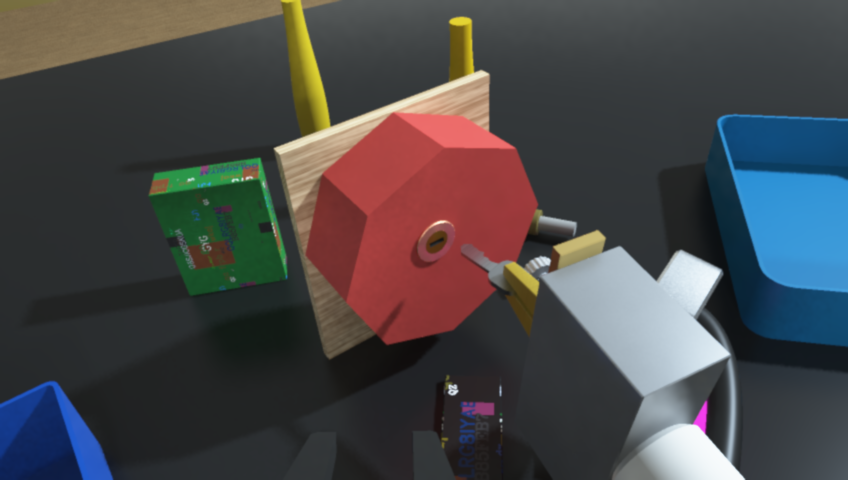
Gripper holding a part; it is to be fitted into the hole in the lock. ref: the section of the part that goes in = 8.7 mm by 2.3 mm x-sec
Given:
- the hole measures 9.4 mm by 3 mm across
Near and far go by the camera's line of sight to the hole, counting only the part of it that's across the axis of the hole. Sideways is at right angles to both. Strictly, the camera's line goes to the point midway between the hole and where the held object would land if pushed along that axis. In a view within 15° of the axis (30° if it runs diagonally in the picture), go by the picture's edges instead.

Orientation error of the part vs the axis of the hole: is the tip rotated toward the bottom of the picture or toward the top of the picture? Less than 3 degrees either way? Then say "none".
Down

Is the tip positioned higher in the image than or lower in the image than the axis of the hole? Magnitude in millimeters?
Higher, 7.0 mm

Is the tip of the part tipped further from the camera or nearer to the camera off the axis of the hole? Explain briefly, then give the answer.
If it were straight, the part would be seen about 52° from end-on
It's seen about 62° from end-on
Its tail end leans 62 - 52 = 10° further from the camera, so its tip points nearer to the camera
=> Nearer

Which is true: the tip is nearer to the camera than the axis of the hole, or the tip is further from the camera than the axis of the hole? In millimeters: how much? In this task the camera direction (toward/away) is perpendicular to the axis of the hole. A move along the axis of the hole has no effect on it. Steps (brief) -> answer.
Tip at (462, 246), hole at (436, 242)
Gap along the axis ≈ 10.9 mm
Pushed straight in, it lands at (450, 236)
Its miss has a component of 6.8 px further from the camera
Scale that way ≈ 1.16 px/mm
Offset = 6.8 / 1.16 = 5.9 mm
=> Further, 5.9 mm

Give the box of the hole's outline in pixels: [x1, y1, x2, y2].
[429, 236, 443, 247]

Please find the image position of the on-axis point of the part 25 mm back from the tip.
(497, 270)

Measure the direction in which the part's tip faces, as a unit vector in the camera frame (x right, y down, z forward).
[-0.71, -0.49, 0.51]

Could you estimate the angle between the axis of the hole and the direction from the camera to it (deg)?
50 degrees
